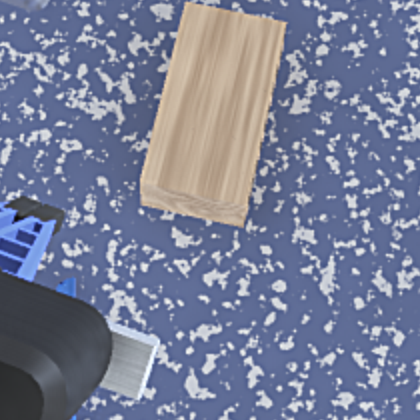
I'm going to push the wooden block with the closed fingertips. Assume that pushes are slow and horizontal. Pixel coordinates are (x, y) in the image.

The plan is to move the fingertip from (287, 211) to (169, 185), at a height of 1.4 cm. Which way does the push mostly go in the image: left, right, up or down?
left

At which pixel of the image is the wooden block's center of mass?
(214, 113)

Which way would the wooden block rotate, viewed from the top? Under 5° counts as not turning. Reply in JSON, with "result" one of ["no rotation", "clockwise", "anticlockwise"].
{"result": "clockwise"}
